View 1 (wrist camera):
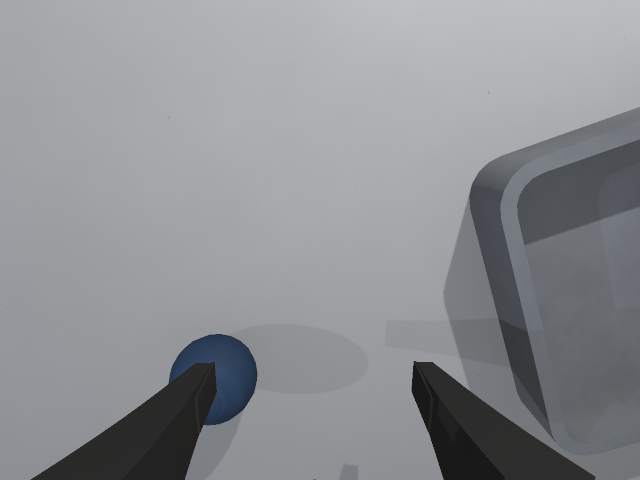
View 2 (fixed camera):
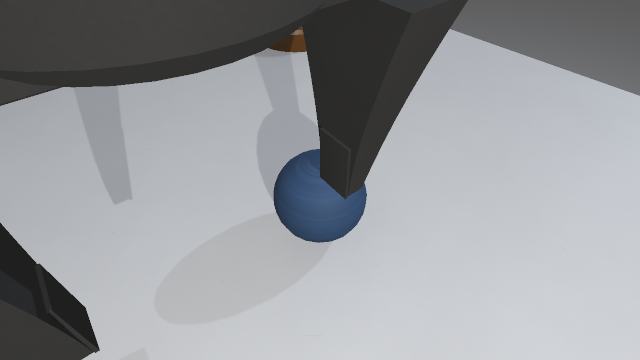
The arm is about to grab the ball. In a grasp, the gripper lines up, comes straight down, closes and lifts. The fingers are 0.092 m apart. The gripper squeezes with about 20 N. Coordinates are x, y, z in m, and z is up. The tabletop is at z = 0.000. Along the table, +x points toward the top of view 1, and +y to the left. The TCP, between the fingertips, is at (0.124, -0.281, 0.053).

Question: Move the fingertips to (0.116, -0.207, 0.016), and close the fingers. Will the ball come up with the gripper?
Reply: Yes.

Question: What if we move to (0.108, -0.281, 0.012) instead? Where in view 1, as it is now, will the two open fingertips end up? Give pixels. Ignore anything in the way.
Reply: (236, 357) and (392, 356)

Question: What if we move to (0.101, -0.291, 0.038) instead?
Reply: (246, 397) and (421, 396)
